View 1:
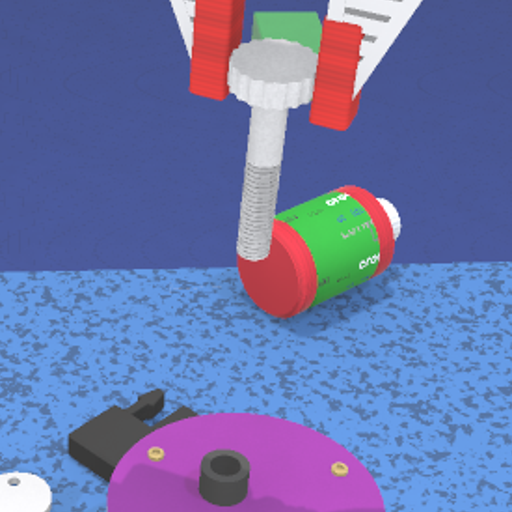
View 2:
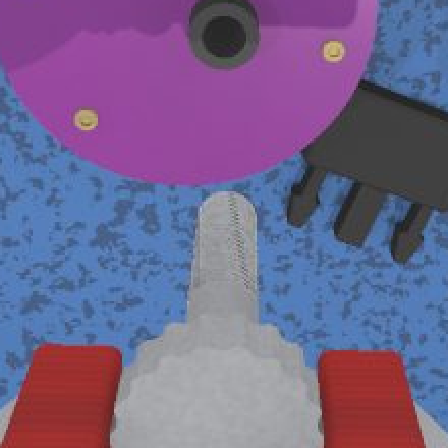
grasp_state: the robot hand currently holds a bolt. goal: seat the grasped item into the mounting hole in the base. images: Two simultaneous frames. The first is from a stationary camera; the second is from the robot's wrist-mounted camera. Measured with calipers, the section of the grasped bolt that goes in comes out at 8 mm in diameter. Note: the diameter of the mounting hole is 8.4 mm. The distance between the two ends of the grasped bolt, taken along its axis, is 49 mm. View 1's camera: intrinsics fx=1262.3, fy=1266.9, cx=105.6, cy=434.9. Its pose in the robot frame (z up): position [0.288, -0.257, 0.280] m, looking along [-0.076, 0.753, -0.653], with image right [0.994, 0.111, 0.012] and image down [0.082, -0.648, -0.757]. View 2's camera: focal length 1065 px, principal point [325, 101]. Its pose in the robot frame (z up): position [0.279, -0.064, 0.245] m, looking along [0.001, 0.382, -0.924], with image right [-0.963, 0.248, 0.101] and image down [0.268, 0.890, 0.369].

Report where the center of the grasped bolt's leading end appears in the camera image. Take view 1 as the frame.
[253, 251]
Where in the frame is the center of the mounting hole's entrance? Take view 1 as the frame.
[225, 465]
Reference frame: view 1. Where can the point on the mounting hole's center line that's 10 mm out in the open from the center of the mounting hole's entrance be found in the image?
[228, 437]
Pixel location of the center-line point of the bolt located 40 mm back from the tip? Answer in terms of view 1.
[271, 99]
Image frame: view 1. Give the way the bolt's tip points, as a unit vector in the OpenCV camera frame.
[-0.01, 0.70, 0.71]
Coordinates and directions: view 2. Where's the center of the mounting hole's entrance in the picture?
[224, 37]
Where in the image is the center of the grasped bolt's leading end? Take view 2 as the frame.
[226, 217]
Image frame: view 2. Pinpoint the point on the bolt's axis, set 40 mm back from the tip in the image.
[219, 383]
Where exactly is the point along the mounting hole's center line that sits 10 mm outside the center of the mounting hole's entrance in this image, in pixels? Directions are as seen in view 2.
[225, 54]
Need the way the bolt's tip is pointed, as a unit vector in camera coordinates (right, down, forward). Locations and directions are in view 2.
[-0.07, -0.30, 0.95]
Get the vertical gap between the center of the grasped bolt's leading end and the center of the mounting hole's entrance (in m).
0.0654 m
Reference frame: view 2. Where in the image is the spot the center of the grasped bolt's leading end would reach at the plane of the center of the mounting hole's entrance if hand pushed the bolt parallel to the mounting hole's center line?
[221, 55]
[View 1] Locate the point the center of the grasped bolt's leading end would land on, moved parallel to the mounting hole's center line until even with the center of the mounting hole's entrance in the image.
[231, 457]
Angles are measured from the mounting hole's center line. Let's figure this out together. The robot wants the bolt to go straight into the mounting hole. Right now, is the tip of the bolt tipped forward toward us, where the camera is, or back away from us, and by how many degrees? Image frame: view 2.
Back away from us, 4 degrees.
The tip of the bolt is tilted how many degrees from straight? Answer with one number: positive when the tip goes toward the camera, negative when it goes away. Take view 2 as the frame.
-4°
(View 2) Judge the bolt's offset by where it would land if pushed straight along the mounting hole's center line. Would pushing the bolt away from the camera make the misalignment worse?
Yes
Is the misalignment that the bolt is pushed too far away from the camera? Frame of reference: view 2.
Yes
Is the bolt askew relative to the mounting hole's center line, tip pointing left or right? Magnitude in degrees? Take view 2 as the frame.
Right, 2°
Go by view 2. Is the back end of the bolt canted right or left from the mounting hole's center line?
Left
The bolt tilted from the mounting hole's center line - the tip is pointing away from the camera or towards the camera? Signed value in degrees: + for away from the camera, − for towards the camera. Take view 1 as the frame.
4
